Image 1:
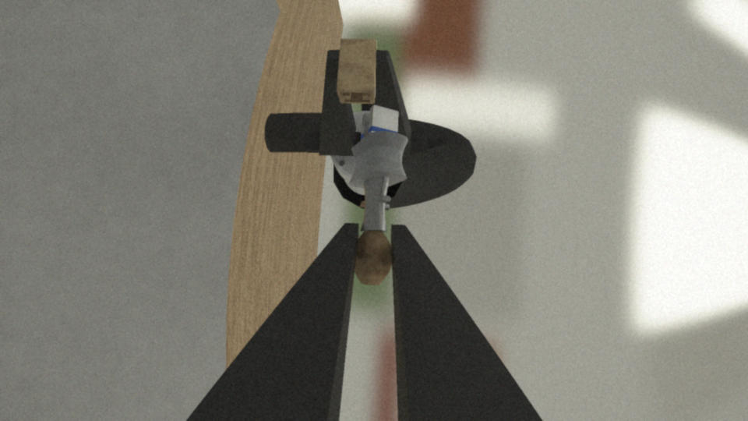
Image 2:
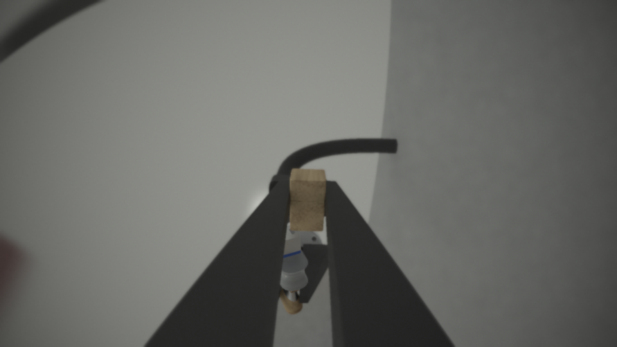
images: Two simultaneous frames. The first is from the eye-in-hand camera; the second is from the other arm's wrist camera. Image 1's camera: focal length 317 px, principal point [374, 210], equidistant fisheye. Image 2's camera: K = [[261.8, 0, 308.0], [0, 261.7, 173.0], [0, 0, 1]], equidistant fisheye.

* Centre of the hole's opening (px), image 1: [356, 97]
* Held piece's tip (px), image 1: [380, 112]
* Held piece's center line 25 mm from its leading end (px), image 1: [376, 173]
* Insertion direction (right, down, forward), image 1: [0.03, -1.00, 0.02]
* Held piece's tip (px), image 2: [286, 232]
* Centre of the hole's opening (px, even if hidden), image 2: [306, 223]
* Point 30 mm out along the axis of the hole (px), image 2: [305, 272]
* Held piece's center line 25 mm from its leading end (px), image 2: [288, 267]
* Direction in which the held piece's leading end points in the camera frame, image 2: [0.00, -0.89, -0.45]
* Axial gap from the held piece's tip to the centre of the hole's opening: 7.0 mm
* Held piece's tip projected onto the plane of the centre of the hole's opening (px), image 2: [286, 220]
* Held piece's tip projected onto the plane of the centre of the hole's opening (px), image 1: [380, 96]
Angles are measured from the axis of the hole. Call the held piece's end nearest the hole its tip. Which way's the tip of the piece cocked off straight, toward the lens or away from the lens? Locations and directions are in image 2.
Toward
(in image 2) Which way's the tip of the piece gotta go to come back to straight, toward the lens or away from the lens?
Away
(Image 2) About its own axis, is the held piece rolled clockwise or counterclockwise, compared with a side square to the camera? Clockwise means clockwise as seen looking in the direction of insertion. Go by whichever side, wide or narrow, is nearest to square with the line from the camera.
Clockwise
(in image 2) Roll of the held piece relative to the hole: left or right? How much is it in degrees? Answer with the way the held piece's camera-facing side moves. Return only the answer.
Right, 25°
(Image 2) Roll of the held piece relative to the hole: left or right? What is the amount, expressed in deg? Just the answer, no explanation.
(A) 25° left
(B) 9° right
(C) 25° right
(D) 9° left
C
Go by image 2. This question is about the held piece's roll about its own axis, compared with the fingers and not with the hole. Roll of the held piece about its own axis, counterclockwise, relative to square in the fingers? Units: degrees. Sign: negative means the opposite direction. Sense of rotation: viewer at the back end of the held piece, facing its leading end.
-25
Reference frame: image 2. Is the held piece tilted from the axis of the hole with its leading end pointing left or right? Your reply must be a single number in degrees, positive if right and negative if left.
-2
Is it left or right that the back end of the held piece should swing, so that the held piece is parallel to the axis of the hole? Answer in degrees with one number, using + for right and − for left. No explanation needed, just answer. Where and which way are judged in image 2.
-2
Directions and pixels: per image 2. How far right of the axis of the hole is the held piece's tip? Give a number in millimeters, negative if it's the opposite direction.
-9.7
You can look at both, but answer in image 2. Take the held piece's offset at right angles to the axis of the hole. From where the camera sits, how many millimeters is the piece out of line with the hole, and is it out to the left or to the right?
9.7 mm, to the left
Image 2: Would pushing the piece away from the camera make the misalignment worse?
Yes
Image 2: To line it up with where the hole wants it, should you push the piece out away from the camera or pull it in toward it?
Pull in
